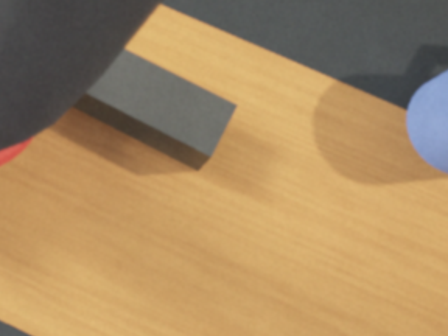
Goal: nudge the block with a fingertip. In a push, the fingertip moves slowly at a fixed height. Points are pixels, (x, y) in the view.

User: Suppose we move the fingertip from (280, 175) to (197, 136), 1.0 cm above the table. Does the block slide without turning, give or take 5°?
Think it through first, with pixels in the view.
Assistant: In the view, it goes mostly left.
The center of mass is at (142, 102). Projected to the push's height, it's at (140, 108).
The push's line passes through the center of mass.
Pushing left, through the center of mass, slides it with almost no turn.
Answer: Yes.
